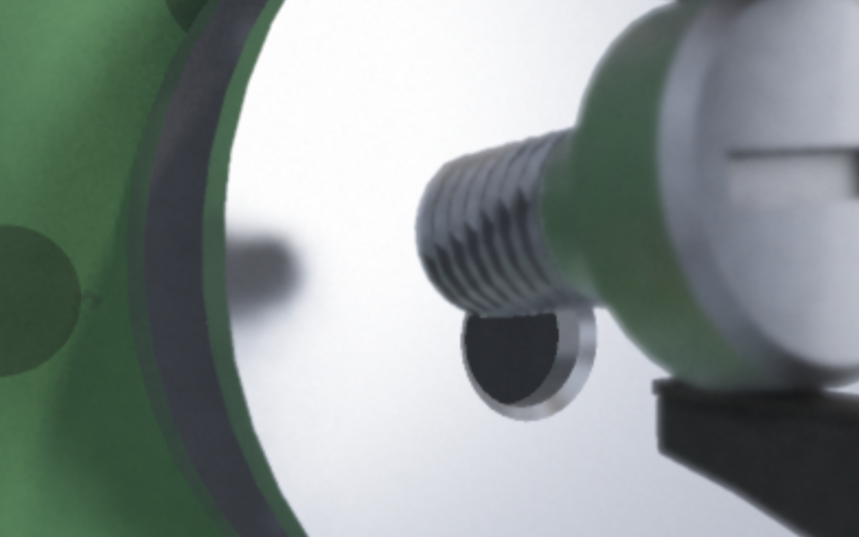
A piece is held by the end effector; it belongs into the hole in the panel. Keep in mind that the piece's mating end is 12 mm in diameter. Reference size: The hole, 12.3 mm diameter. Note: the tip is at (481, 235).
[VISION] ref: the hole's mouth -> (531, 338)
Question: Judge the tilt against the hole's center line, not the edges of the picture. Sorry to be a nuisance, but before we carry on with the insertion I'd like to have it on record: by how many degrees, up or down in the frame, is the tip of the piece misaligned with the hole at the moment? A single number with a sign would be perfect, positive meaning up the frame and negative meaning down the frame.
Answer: -4°
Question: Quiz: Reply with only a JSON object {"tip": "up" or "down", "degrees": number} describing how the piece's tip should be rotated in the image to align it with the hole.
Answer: {"tip": "up", "degrees": 4}
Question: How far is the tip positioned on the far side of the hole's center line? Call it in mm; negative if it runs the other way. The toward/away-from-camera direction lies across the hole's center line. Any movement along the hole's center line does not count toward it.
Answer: -17.7
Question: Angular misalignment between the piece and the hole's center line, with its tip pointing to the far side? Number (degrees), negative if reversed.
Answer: -2
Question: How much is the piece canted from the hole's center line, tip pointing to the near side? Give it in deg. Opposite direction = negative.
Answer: +2
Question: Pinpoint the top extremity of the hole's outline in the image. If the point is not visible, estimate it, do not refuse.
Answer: (531, 269)
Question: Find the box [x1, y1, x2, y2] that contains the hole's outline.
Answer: [472, 269, 587, 408]
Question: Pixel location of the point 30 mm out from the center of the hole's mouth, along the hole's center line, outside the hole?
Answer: (762, 347)
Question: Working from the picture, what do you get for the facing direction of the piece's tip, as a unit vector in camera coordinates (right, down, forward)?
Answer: [-0.67, 0.13, 0.73]
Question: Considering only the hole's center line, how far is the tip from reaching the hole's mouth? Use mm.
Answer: 19.9 mm
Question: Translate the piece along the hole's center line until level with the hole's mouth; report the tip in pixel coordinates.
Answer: (350, 243)
